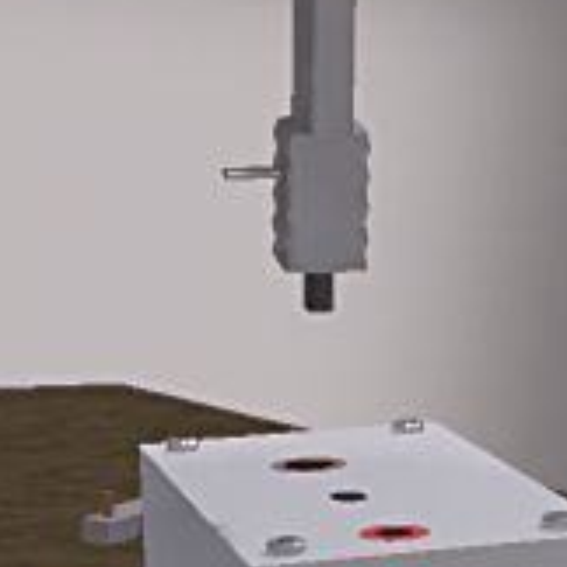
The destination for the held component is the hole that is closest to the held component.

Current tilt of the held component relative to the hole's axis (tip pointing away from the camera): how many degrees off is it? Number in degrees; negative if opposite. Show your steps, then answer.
If it were straight, the held component would be seen about 82° from end-on
It's seen about 74° from end-on
Its tail end leans 82 - 74 = 8° toward the camera, so its tip points away from the camera
Answer: 8
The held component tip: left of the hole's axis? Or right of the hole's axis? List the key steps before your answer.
Tip at (318, 308), hole at (348, 496)
Gap along the axis ≈ 24.9 mm
Pushed straight in, it lands at (325, 501)
Its miss has a component of 22.9 px left
Scale that way ≈ 7.82 px/mm
Offset = 22.9 / 7.82 = 2.9 mm
Answer: Left
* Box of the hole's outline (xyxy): [329, 491, 367, 501]
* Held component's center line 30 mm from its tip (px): (322, 74)
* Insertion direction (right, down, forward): [0.04, 0.99, 0.11]
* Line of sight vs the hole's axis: 77°
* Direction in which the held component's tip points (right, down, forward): [-0.01, 0.97, 0.26]
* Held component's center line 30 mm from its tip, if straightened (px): (308, 70)
